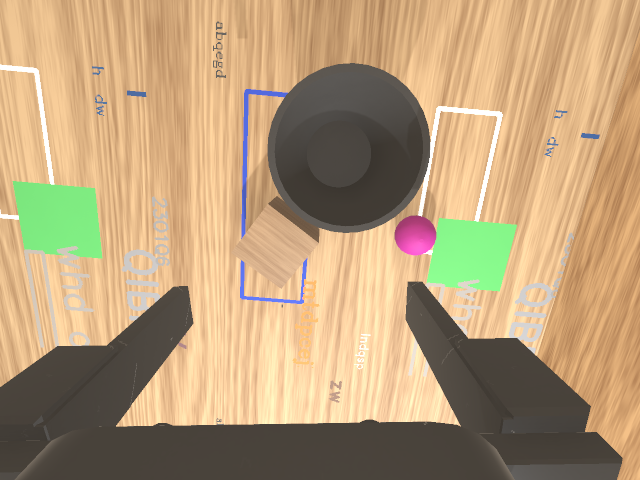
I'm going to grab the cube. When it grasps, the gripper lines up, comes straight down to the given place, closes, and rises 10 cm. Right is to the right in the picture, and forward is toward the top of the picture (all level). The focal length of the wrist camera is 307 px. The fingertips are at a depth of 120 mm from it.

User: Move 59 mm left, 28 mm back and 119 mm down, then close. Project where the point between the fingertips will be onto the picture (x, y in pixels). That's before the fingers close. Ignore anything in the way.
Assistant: (234, 265)

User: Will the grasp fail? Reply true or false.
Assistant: true

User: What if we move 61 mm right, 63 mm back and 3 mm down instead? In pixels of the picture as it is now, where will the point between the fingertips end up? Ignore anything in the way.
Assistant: (435, 426)

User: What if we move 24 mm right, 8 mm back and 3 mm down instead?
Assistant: (357, 317)

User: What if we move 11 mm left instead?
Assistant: (270, 302)

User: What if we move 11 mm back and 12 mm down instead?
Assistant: (300, 312)

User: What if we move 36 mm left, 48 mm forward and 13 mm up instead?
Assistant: (176, 181)

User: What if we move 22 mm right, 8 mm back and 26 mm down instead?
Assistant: (348, 293)

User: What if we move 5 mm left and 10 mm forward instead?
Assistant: (284, 278)
